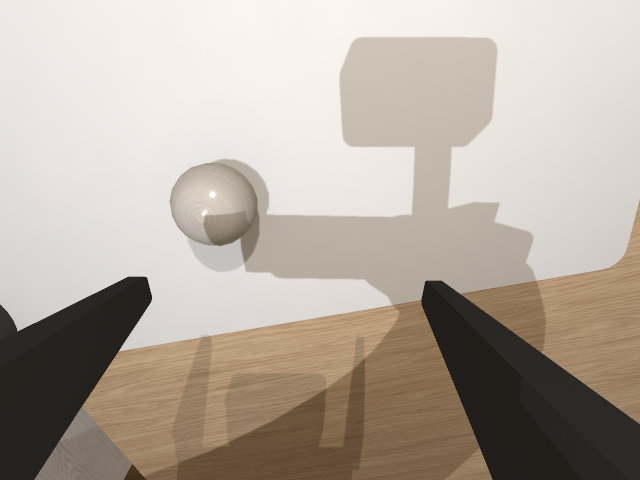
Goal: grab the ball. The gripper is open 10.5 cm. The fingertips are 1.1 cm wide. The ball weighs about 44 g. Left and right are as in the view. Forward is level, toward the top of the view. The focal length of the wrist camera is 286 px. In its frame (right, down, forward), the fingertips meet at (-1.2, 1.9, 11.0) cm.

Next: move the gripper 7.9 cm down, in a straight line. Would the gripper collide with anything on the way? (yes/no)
yes

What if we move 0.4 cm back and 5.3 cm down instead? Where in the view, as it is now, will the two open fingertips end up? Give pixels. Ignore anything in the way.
(202, 240) and (390, 243)

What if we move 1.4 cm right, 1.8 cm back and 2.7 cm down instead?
(216, 288) and (427, 291)

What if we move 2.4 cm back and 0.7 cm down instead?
(171, 324) and (409, 326)

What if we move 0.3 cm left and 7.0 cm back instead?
(179, 411) and (396, 412)

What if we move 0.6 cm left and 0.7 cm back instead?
(139, 302) and (406, 305)

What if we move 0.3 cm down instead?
(153, 283) and (420, 287)

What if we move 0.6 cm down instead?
(158, 279) and (417, 282)
